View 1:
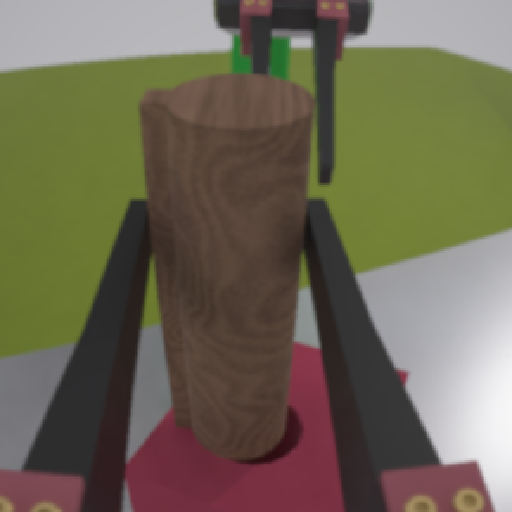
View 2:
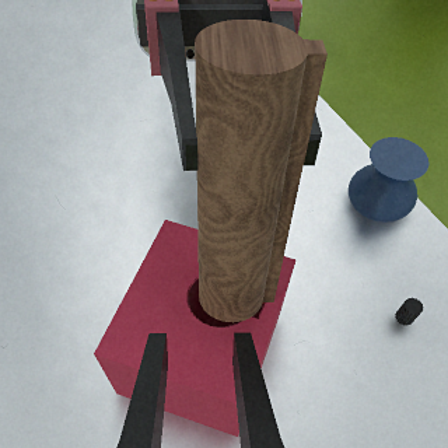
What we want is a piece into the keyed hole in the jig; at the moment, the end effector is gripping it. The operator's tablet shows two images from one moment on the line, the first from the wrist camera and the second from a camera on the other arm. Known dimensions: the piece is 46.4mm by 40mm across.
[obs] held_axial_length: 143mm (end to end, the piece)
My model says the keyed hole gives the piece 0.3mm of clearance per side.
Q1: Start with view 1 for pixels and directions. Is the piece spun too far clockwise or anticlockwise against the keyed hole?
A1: anticlockwise
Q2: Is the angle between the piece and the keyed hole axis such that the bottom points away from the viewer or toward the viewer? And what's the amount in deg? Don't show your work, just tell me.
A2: Away, 7 deg
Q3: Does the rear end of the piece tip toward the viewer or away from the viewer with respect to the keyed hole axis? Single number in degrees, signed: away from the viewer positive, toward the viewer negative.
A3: -7
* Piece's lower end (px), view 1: (238, 420)
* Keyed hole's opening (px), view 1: (253, 426)
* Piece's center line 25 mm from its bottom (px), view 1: (238, 384)
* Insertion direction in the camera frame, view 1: [-0.04, 0.90, 0.44]
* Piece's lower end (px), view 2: (231, 296)
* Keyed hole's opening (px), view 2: (220, 297)
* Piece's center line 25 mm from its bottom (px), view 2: (233, 269)
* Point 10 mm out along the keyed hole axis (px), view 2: (220, 288)
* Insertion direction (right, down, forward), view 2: [-0.04, 0.43, 0.90]
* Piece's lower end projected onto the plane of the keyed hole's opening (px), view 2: (230, 298)
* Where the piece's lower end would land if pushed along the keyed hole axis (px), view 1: (238, 424)
